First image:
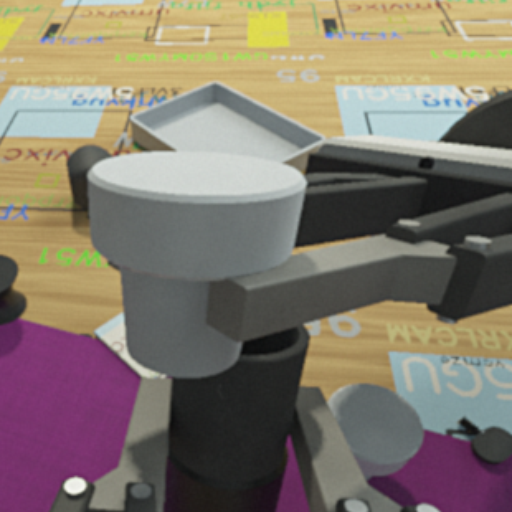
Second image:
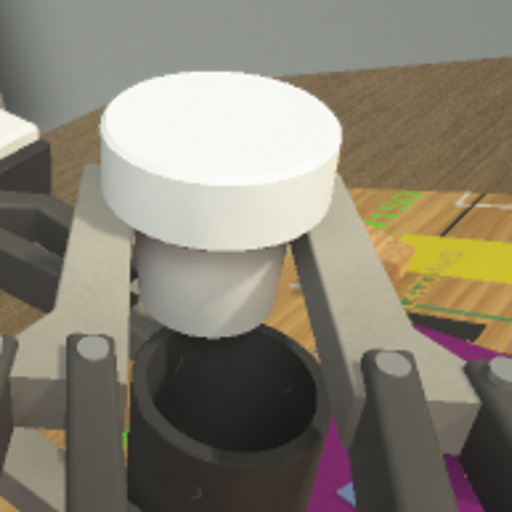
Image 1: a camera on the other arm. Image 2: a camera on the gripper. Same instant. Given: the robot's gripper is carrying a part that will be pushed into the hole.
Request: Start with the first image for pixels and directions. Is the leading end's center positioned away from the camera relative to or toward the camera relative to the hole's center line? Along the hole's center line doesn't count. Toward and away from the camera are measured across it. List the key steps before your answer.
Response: The first image: leading end at (182, 345), hole at (241, 327)
The second image: leading end at (205, 290), hole at (230, 381)
Let g be the gap along the axis, d the offset away from the first image's camera, and s the offset to the right in the first image
s ≈ -14.6 mm
In the first image it looks -6.0 mm out along the axis: 0.9 g + 0.43 d + 0.03 s = -6.0
In the second image it looks -7.7 mm across the axis (right is positive): 0.86 d - 0.51 s = -7.7
Solving: g = 2.2 mm, d = -17.6 mm
Answer: toward
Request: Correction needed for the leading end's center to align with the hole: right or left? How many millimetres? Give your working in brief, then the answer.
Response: Leading end at (182, 345), hole at (241, 327)
Gap along the axis ≈ 2.2 mm
Pushed straight in, it lands at (181, 353)
Its miss has a component of 56.4 px left
Scale that way ≈ 3.86 px/mm
Offset = 56.4 / 3.86 = 14.6 mm
Answer: right, 14.6 mm
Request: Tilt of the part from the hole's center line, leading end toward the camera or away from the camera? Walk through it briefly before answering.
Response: Leading end at (182, 345)
30 mm back along its center line: (191, 222)
If it were straight, that would be at (189, 221)
The difference has a component of 1.2 px toward the camera
At about 1.29 px/mm, that's 1.2 / 1.29 = 0.9 mm
Its back end leans asin(0.9 / 30) = 2° that way, so its leading end points away from the camera
Answer: away
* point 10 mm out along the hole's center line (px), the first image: (245, 293)
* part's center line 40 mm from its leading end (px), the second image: (218, 119)
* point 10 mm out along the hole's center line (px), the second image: (236, 342)
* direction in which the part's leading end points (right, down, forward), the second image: [0.04, 0.85, 0.53]
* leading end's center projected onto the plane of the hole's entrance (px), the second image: (204, 298)
